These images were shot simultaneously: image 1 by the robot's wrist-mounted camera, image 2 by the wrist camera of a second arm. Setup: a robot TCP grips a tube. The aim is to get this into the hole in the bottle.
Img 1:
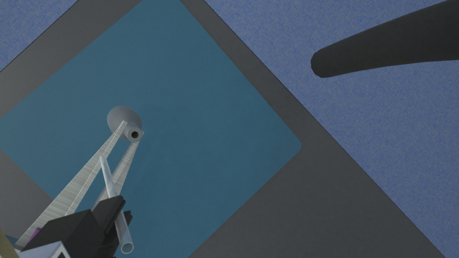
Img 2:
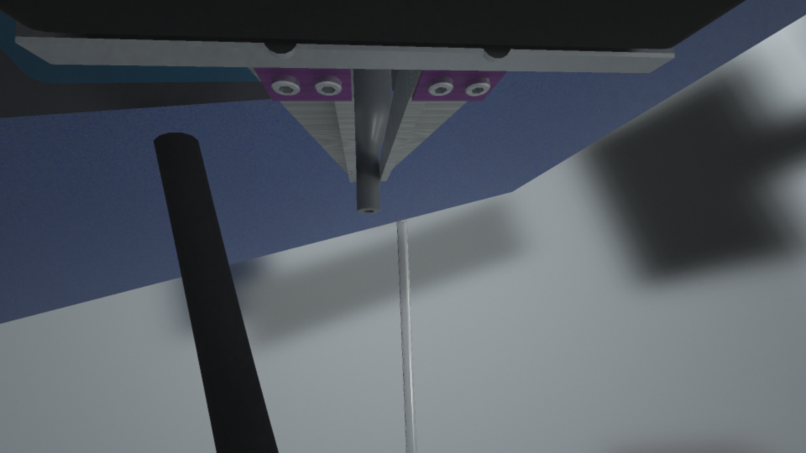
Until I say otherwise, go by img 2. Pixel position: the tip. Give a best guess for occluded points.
(401, 222)
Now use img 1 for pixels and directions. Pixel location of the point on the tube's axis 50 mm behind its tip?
(108, 177)
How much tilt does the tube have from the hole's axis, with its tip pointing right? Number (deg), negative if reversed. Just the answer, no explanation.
0
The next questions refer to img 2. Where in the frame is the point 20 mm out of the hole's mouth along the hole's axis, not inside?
(369, 248)
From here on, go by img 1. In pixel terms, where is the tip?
(102, 157)
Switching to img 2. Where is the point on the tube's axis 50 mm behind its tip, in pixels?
(406, 337)
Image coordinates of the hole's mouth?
(368, 211)
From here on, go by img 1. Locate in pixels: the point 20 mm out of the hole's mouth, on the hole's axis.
(138, 139)
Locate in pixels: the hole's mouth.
(134, 134)
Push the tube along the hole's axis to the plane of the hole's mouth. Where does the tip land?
(101, 154)
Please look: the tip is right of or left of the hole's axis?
left
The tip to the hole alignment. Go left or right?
right
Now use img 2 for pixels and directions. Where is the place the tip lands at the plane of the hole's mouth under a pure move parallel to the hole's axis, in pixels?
(400, 197)
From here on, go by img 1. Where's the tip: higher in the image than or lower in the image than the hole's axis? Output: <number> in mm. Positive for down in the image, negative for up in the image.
+13.6
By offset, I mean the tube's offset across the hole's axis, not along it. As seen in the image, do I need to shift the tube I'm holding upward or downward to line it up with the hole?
upward
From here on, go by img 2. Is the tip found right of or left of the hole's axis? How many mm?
right, 16.0 mm
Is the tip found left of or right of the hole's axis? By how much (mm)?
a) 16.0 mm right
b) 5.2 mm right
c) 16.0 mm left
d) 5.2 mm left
a
